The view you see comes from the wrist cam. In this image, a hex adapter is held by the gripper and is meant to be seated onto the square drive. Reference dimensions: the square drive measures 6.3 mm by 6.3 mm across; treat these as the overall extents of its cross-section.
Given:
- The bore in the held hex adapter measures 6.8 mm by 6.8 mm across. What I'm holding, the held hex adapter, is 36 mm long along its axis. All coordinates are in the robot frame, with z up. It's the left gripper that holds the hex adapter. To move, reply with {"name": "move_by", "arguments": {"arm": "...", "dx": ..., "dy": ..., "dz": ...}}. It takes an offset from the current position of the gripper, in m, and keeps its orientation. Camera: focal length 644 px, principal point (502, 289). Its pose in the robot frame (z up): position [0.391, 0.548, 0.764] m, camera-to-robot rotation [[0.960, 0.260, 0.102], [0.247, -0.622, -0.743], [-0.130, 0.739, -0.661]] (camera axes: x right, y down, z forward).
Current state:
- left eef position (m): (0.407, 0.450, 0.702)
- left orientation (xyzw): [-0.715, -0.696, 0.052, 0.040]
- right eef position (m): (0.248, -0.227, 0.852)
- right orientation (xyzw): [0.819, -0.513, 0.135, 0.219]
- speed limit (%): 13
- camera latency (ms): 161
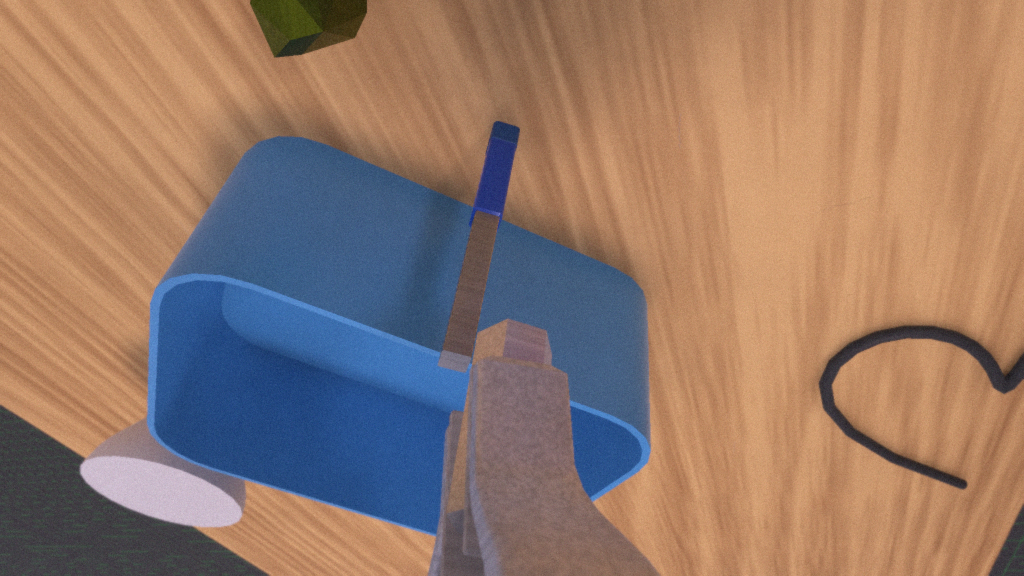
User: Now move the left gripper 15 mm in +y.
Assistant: {"name": "move_by", "arguments": {"arm": "left", "dx": 0.000, "dy": 0.015, "dz": 0.000}}

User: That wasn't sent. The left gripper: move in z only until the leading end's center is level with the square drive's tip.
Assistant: {"name": "move_by", "arguments": {"arm": "left", "dx": 0.000, "dy": 0.000, "dz": -0.003}}
